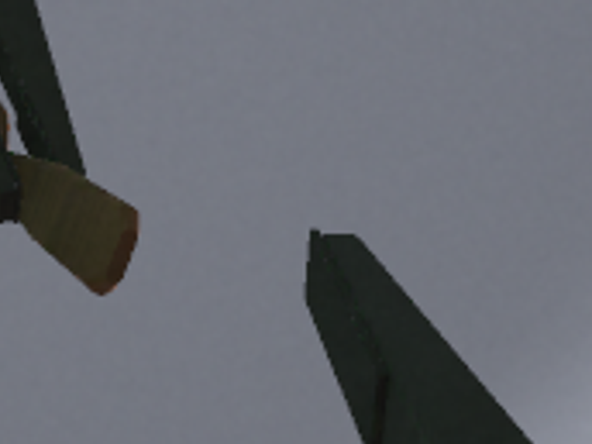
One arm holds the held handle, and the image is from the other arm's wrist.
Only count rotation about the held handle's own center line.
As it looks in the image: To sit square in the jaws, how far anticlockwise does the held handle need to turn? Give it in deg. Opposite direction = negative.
26
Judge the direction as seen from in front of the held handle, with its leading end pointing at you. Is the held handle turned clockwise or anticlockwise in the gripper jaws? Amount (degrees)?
Clockwise, 26°
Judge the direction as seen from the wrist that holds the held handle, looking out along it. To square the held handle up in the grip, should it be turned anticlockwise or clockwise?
Clockwise
